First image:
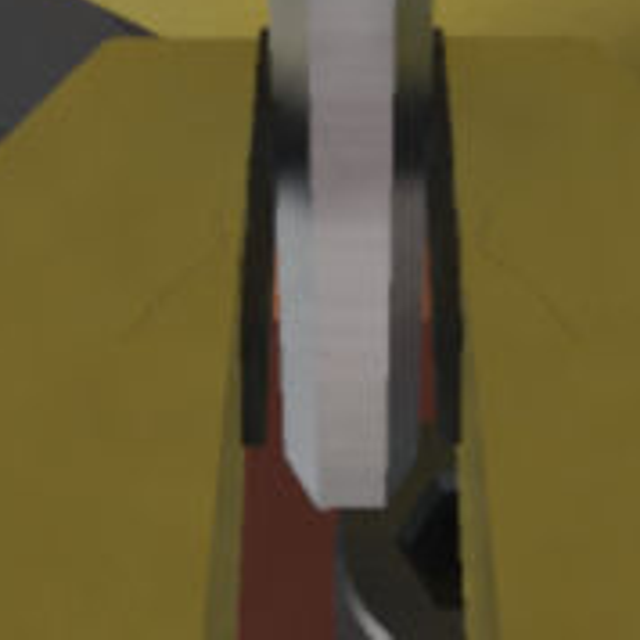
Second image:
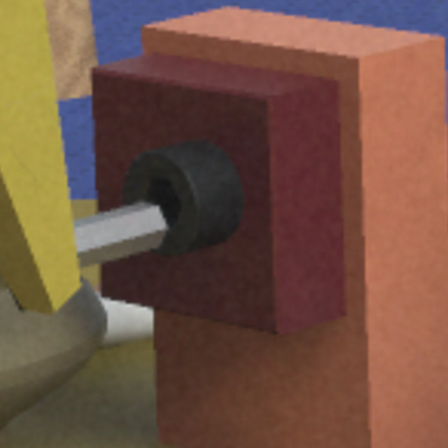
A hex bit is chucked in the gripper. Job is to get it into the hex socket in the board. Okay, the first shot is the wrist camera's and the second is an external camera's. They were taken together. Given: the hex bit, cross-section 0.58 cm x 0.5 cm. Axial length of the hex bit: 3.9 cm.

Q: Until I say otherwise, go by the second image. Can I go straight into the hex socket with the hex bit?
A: Not yet. Move the hex bit 2.1 mm toward the top of the picture and 5.5 mm away from the viewer. Then slide it straight in.
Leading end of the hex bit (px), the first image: [351, 458]
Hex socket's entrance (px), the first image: [479, 539]
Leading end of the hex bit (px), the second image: [152, 224]
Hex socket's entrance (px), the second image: [159, 204]
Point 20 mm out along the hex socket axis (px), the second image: [41, 235]
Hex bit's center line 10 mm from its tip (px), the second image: [93, 240]
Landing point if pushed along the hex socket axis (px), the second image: [193, 213]
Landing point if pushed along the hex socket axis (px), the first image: [351, 533]
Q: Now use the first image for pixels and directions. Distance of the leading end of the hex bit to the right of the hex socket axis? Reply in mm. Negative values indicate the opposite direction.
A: -5.9
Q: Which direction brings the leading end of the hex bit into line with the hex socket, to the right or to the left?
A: Right
